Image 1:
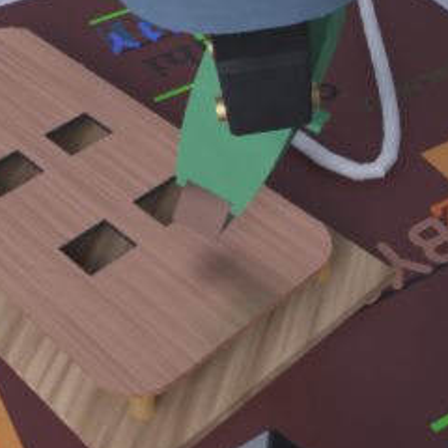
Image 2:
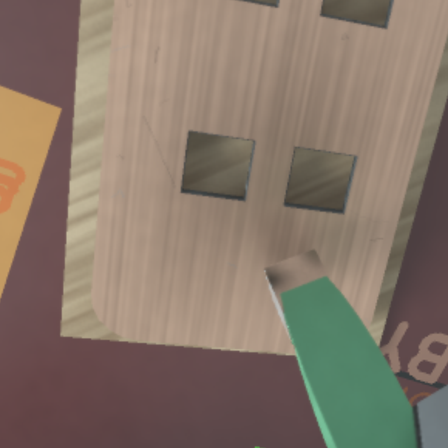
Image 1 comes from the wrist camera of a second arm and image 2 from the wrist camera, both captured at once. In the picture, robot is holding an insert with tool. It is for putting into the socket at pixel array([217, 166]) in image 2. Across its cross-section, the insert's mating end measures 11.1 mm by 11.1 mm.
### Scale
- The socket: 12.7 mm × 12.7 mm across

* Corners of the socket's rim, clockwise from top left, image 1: [59, 248], [104, 219], [136, 245], [91, 275]

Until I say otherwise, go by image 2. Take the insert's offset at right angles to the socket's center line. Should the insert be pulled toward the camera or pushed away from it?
pulled

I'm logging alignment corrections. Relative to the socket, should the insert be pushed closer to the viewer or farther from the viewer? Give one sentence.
It should be pushed closer to the viewer.

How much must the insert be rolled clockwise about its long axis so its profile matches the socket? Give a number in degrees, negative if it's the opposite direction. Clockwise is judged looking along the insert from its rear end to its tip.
24

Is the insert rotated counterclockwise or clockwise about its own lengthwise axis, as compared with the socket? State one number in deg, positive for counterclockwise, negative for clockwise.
24

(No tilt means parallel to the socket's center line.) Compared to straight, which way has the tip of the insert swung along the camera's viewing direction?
Toward the camera
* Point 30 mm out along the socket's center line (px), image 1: [71, 146]
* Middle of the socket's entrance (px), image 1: [98, 246]

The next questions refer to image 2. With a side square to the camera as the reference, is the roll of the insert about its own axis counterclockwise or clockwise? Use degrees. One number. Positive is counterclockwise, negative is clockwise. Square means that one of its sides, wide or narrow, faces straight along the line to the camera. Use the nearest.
-7
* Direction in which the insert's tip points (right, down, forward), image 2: [-0.37, -0.68, 0.63]

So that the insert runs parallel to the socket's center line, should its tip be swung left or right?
Right
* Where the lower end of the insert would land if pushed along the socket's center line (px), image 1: [208, 243]
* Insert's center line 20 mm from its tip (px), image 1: [230, 153]
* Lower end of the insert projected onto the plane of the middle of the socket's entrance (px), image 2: [289, 257]
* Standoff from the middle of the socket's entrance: 7.9 mm
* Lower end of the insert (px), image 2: [293, 274]
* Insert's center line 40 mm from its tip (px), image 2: [369, 436]
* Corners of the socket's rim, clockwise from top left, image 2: [189, 132], [254, 141], [244, 199], [182, 191]

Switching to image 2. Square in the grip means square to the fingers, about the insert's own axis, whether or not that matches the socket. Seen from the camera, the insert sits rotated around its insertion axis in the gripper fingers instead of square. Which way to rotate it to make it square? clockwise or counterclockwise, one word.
counterclockwise

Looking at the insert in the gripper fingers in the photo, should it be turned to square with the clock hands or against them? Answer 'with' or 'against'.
against
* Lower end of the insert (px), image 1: [204, 218]
